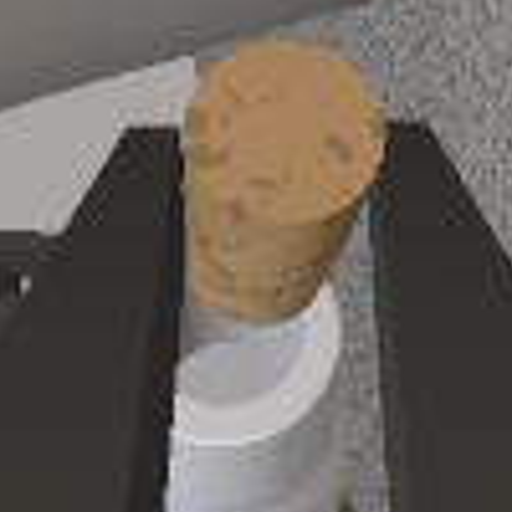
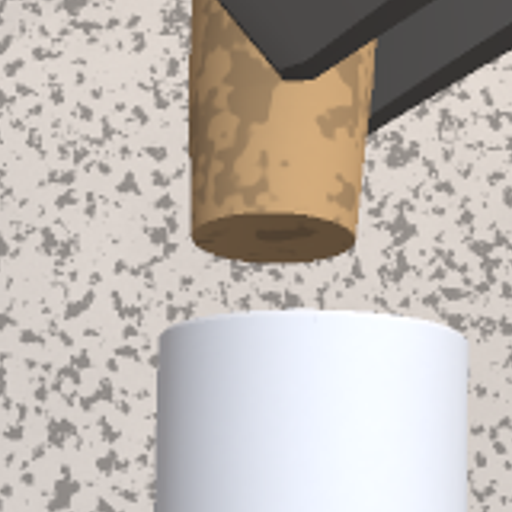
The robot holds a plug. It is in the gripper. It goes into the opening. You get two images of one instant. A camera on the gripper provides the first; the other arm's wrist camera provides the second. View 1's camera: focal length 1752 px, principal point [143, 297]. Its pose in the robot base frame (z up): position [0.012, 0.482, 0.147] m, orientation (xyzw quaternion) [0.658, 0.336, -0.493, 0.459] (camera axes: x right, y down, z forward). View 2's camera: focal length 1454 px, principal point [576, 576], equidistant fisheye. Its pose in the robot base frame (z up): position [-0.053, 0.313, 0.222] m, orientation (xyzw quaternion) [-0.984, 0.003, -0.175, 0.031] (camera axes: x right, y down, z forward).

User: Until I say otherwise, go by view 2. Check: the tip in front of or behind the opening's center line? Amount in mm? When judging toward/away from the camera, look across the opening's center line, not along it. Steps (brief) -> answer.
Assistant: View 2: tip at [273, 239], opening at [313, 336]
View 1: tip at [256, 261], opening at [223, 329]
Let g be the gap along the axis, d the offset away from view 2's camera, and s the offset to the right in view 2
s ≈ -3.0 mm
In view 2 it looks 6.9 mm out along the axis: 0.99 g - 0.16 d = 6.9
In view 1 it looks 3.3 mm across the axis (right is positive): 1.0 d + 0.08 s = 3.3
Solving: g = 7.5 mm, d = 3.5 mm
Final answer: Behind, 3.5 mm

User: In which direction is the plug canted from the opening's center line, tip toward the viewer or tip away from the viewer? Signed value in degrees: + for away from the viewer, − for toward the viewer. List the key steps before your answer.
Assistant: Tip at [273, 239]
10 mm back along its center line: [279, 111]
If it were straight, that would be at [279, 106]
The difference has a component of 3.8 px away from the viewer
At about 4.27 px/mm, that's 3.8 / 4.27 = 0.9 mm
Its back end leans asin(0.9 / 10) = 5° that way, so its tip points toward the viewer
Final answer: -5

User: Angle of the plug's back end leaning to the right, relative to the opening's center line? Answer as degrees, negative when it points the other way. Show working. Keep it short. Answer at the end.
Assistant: Tip at [273, 239]
10 mm back along its center line: [279, 111]
If it were straight, that would be at [279, 106]
The difference has a component of 0.3 px to the left
At about 13.69 px/mm, that's 0.3 / 13.69 = 0.0 mm
Its back end leans asin(0.0 / 10) = 0° that way
Final answer: 0
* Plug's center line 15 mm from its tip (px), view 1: [272, 189]
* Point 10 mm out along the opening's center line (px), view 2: [317, 195]
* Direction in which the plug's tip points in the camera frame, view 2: [0.01, 1.00, -0.09]
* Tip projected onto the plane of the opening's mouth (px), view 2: [270, 344]
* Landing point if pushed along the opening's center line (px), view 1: [257, 291]
